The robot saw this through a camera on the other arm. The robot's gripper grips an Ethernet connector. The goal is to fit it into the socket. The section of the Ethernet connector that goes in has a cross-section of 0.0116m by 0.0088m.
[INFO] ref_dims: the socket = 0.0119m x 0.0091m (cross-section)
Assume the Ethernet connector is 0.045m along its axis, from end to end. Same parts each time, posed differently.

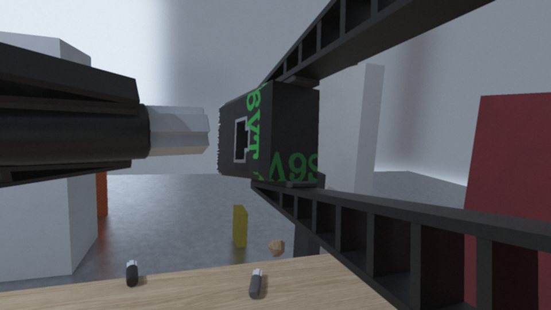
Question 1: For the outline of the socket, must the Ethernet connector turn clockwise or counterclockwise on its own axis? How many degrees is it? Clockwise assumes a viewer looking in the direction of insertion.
18.4 degrees clockwise
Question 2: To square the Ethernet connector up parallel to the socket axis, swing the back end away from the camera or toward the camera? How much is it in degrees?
1.8 degrees away
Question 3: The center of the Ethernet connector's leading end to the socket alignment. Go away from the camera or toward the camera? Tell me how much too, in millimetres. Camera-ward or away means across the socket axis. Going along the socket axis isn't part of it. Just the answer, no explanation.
0.3 mm toward
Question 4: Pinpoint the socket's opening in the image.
(240, 140)
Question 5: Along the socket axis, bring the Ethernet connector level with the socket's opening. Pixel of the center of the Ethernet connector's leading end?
(240, 134)
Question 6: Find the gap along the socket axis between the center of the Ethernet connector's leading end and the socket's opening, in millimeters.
11.6

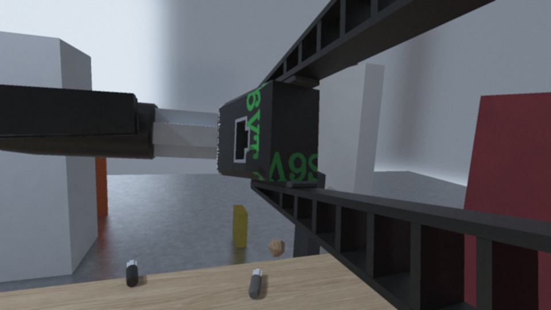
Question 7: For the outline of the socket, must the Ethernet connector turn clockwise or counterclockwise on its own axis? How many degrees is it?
9.1 degrees counterclockwise
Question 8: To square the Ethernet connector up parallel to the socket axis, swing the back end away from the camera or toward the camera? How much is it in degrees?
15.9 degrees toward
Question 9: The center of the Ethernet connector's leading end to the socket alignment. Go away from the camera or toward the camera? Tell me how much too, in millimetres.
8.0 mm away
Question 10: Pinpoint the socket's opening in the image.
(240, 140)
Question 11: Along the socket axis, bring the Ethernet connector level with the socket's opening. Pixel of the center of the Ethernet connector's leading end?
(252, 138)
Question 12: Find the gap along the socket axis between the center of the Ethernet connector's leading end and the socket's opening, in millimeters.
10.2

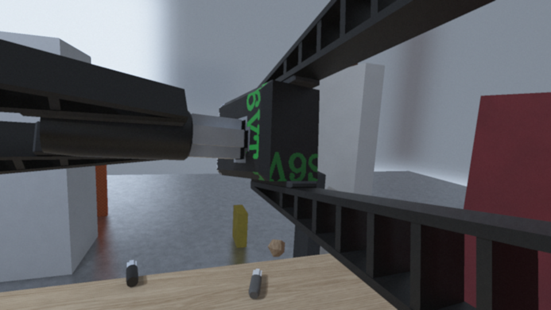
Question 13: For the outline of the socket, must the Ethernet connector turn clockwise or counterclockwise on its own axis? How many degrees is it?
0.0 degrees
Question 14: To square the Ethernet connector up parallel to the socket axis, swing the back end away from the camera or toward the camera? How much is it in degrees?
0.0 degrees
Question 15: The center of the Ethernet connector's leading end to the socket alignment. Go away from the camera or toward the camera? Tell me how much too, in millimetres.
0.1 mm away
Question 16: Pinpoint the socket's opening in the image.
(240, 140)
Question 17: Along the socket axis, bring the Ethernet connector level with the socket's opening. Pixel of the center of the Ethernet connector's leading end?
(240, 140)
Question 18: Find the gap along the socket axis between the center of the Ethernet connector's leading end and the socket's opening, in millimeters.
1.2
